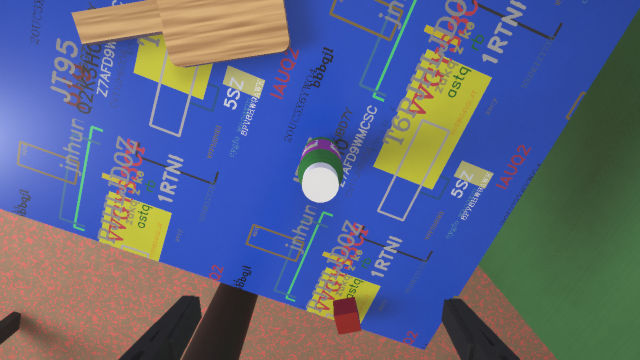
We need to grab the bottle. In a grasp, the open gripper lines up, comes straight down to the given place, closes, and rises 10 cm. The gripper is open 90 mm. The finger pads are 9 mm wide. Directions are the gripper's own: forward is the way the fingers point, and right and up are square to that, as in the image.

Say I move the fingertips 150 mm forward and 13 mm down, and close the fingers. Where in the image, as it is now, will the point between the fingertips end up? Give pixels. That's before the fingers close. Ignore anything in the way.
(322, 197)

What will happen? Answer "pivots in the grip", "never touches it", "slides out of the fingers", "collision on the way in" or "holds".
slides out of the fingers

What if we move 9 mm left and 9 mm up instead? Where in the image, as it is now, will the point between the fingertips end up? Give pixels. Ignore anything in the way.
(298, 287)

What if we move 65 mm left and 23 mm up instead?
(136, 250)

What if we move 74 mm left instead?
(125, 305)

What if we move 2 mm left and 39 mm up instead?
(314, 211)
